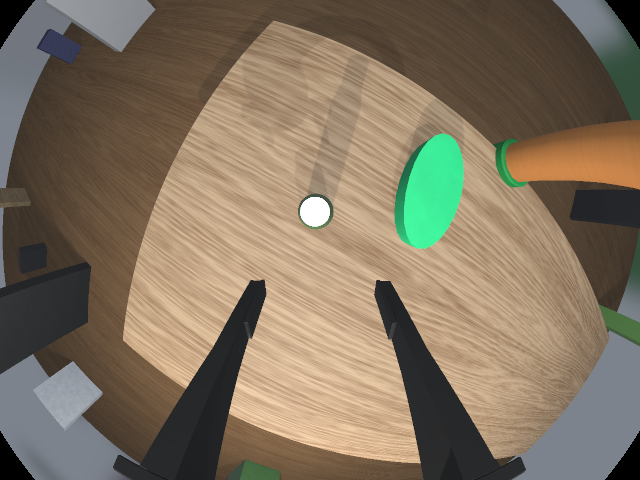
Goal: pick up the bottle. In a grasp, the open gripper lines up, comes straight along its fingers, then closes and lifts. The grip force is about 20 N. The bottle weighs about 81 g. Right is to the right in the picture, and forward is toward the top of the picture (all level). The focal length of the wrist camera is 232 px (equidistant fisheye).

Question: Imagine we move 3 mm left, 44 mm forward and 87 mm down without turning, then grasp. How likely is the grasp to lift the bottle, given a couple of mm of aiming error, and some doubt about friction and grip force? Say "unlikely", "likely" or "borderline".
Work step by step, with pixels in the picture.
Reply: Open fingertips: [283, 209] and [351, 209]
Their height above the table: 118 mm
Way in: clear.
Between the pads: nothing. They close 5 mm short of it.
Answer: unlikely

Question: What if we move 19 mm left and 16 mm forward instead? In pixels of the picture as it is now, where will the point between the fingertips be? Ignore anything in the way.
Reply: [285, 260]

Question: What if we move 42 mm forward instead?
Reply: [320, 213]
